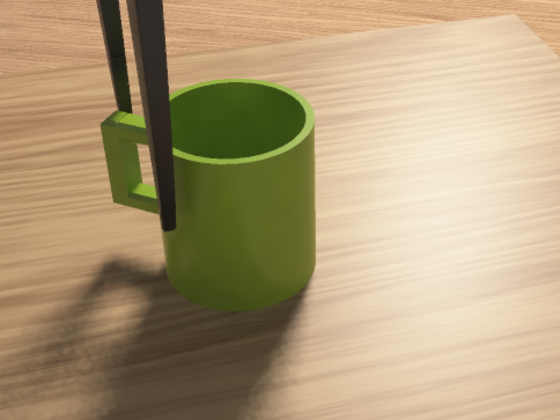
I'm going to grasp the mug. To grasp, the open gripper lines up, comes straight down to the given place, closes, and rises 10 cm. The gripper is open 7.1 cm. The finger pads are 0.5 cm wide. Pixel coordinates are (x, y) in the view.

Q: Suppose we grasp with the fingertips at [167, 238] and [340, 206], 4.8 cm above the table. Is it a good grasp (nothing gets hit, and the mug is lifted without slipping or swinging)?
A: No
